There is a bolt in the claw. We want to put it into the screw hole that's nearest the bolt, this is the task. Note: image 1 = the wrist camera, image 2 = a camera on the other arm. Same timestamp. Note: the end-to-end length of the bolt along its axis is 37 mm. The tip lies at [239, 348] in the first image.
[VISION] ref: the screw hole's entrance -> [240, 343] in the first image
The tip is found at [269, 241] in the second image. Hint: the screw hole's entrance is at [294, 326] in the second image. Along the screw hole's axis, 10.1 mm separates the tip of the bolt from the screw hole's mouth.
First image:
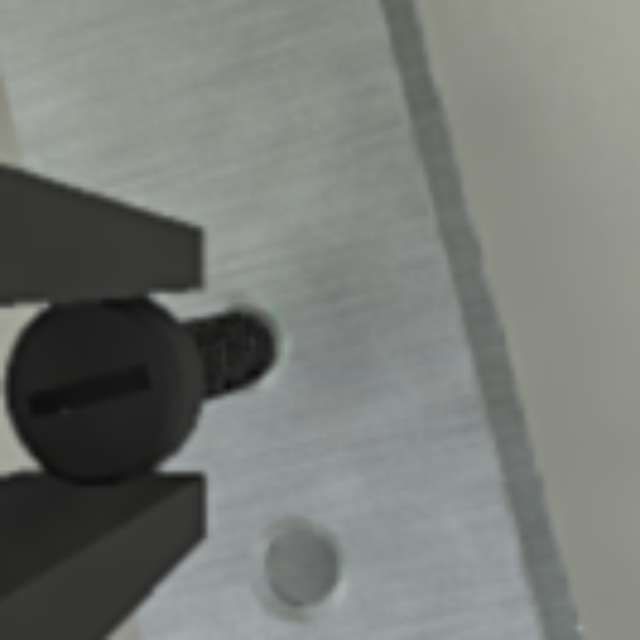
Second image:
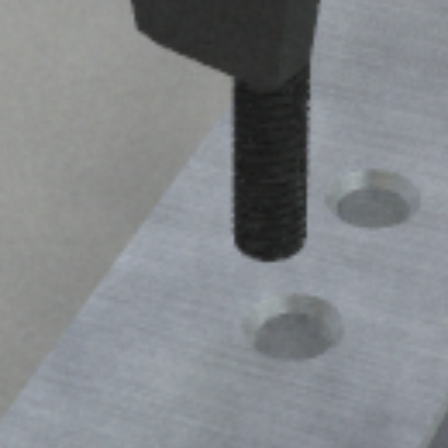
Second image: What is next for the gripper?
Shift the bolt 2.8 mm right and 1.9 mm to the near side. Then slide it straight in.
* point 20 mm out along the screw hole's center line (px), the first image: [171, 357]
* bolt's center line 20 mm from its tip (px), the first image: [167, 369]
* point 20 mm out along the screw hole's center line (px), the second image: [297, 171]
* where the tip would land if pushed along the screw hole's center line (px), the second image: [268, 315]
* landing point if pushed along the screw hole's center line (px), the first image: [270, 342]
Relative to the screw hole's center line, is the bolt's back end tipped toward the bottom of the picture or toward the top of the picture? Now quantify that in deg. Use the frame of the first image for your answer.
1° down
